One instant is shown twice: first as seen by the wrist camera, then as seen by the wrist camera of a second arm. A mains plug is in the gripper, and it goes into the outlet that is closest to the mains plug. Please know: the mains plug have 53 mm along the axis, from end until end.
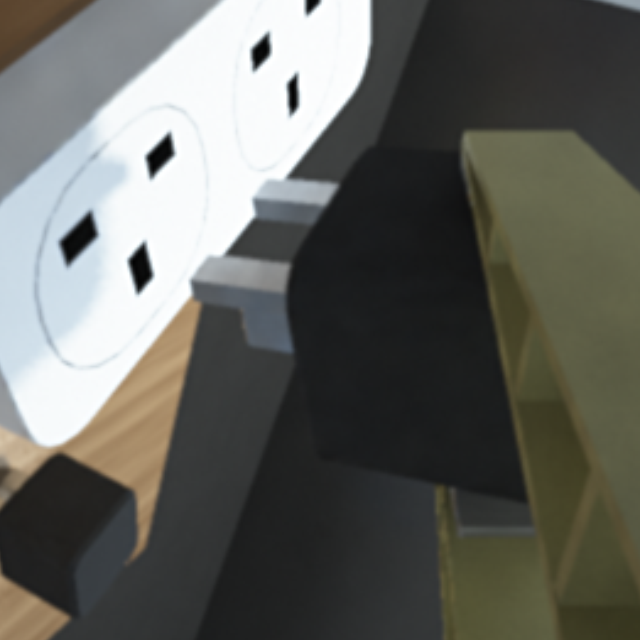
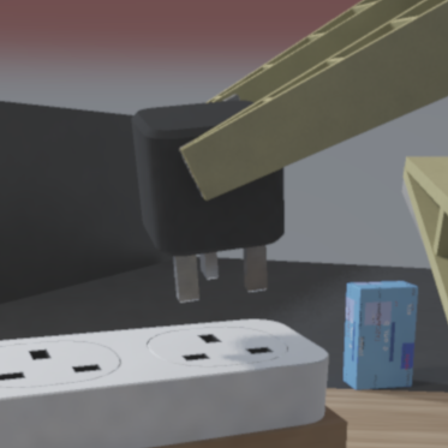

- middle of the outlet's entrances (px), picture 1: (133, 237)
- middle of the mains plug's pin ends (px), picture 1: (240, 283)
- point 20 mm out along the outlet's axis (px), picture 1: (235, 273)
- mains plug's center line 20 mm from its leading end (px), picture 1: (357, 300)
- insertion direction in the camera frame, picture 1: [-0.88, -0.29, 0.37]
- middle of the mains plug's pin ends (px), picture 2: (215, 283)
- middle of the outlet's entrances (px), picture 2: (217, 345)
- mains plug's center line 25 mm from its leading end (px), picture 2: (210, 207)
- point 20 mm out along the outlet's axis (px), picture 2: (218, 285)
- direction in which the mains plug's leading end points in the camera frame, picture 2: [0.04, 0.86, 0.51]
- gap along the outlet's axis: 20.3 mm
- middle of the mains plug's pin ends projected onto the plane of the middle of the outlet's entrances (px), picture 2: (213, 342)
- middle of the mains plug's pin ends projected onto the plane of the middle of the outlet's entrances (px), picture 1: (136, 246)

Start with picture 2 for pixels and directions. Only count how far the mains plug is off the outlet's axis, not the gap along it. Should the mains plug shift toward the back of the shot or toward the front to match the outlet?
Toward the front

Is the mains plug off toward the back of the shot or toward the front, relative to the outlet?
Toward the back

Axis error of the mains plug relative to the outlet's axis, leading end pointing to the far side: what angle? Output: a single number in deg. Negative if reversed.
9.6

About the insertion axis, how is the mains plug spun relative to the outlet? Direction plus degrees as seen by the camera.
CW 7.3°

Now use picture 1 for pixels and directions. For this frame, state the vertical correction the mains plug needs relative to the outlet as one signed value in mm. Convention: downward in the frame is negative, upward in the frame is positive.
+1.2 mm
